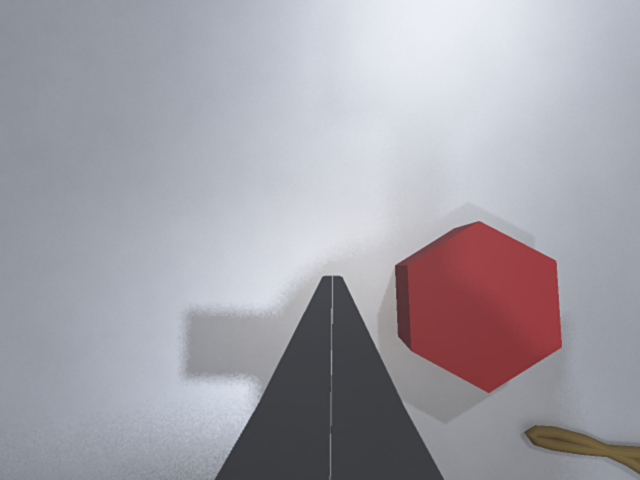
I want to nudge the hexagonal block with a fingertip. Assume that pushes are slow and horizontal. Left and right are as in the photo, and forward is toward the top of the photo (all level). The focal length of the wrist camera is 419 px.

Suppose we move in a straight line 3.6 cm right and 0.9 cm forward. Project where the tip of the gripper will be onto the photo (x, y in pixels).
(444, 252)

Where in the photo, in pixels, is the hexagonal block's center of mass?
(469, 302)

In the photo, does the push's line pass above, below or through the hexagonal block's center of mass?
Above it

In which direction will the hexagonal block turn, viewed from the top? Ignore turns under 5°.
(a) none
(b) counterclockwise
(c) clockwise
c
